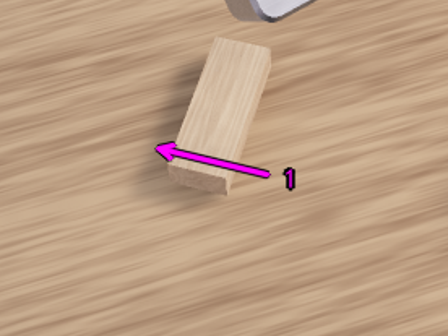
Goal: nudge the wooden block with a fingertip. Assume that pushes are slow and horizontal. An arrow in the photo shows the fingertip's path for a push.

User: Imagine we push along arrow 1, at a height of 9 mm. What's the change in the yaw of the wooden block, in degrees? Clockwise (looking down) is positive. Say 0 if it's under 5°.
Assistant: 50
